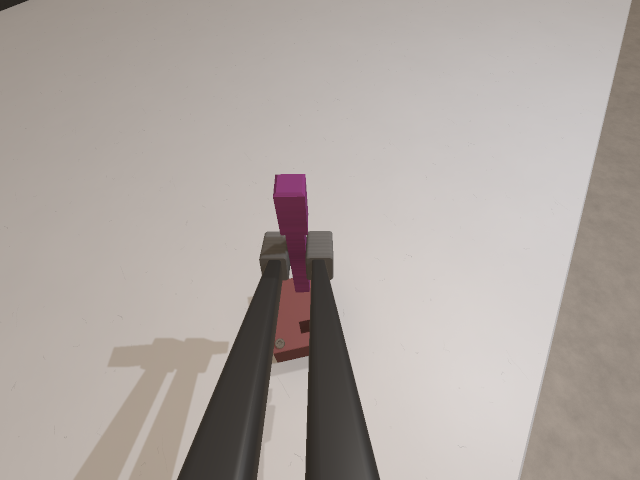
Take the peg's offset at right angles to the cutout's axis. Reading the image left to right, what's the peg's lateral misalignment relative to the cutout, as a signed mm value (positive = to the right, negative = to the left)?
+1.5 mm
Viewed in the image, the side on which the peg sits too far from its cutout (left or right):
Right
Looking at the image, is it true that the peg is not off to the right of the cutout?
No
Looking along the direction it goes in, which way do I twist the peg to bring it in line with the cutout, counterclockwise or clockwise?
Twist it 13° counterclockwise.
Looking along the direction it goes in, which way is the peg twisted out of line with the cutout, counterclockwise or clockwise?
It's twisted 13° clockwise out of line.
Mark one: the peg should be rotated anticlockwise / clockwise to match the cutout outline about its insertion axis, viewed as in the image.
anticlockwise
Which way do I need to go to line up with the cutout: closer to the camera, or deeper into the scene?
Deeper into the scene.
